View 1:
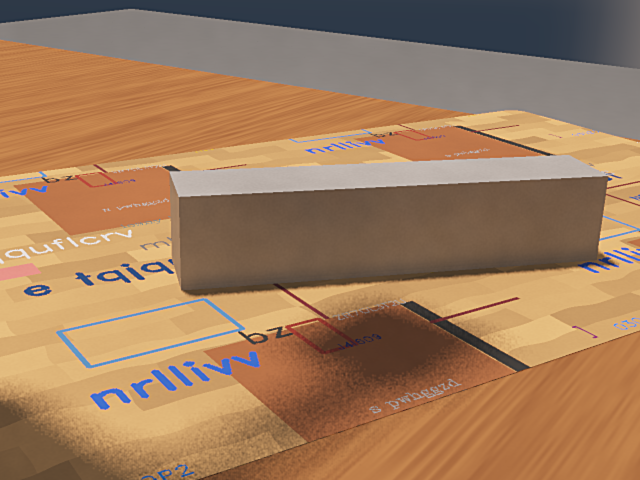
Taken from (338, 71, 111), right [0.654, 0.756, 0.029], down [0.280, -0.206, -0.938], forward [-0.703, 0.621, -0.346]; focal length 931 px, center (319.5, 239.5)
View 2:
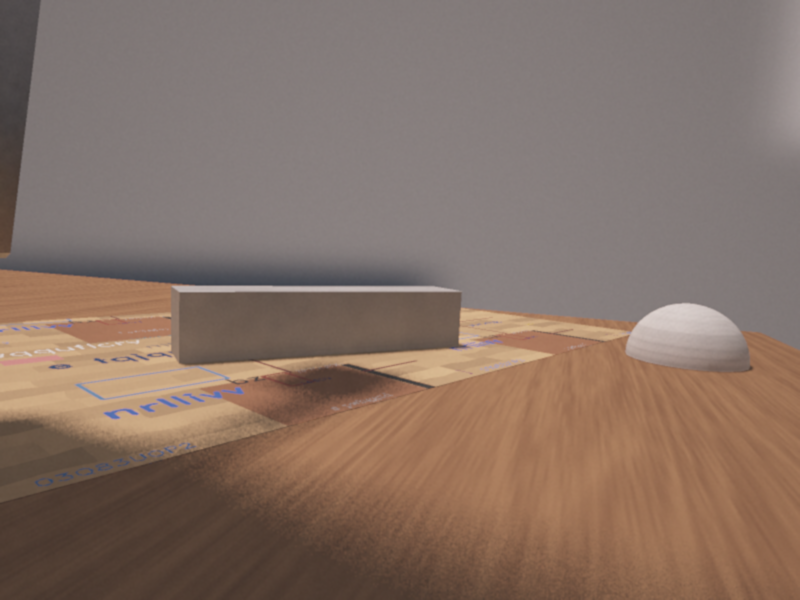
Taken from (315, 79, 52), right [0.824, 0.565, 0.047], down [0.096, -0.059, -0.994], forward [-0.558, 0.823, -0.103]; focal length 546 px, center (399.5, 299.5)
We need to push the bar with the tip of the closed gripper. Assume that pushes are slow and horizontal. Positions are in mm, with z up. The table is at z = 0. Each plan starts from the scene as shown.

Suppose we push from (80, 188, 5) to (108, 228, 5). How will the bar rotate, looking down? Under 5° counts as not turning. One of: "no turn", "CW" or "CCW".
no turn

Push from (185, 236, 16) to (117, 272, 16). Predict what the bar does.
It slides, and turns clockwise by about 30° (seen from above).

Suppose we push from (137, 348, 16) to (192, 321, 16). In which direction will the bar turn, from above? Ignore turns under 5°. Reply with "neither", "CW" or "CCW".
CW

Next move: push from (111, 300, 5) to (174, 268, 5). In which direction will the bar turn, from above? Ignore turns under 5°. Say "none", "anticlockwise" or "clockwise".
clockwise

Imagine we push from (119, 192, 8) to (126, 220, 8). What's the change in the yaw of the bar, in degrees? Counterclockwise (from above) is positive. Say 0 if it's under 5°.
0
